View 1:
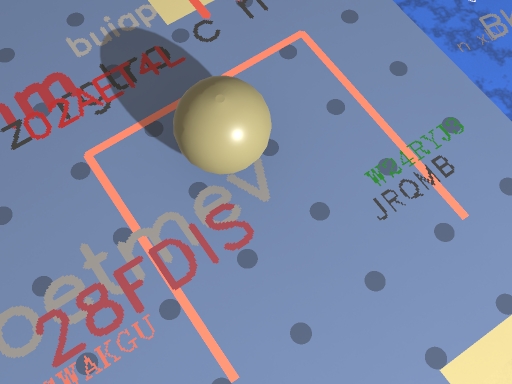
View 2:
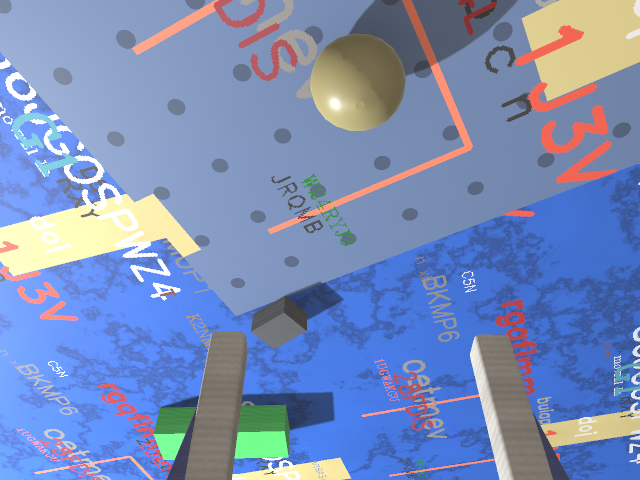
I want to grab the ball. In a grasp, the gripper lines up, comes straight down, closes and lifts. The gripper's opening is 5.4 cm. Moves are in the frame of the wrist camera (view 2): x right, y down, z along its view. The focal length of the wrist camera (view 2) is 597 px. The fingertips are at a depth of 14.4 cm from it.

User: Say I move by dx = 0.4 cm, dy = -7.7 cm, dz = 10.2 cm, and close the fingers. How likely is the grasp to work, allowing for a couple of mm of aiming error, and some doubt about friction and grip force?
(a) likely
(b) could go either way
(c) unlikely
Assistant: c

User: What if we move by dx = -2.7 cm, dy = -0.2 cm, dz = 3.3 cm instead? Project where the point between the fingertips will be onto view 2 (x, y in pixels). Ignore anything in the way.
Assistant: (260, 317)

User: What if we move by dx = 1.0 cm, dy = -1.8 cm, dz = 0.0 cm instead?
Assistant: (399, 269)
